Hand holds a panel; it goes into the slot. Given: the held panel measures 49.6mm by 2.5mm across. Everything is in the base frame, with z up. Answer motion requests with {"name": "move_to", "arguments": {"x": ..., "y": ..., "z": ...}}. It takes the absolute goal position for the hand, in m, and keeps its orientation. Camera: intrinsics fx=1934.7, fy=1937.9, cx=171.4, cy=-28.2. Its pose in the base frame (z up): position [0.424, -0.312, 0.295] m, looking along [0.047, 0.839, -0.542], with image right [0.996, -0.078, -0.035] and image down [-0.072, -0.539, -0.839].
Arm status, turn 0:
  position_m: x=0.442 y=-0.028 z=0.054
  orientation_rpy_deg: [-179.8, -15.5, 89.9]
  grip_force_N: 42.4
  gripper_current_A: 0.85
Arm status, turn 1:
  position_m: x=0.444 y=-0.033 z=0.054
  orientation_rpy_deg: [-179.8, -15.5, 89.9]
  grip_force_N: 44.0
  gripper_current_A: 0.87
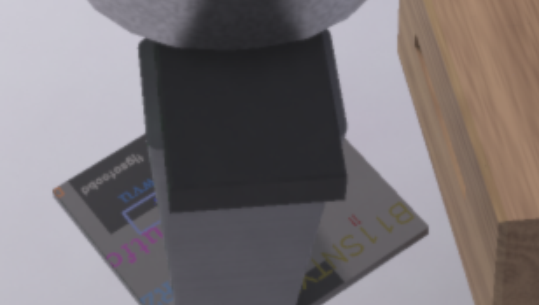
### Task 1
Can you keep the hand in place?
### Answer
{"name": "move_to", "arguments": {"x": 0.444, "y": -0.033, "z": 0.054}}
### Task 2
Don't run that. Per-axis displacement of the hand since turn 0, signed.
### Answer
x=0.002 y=-0.005 z=0.000
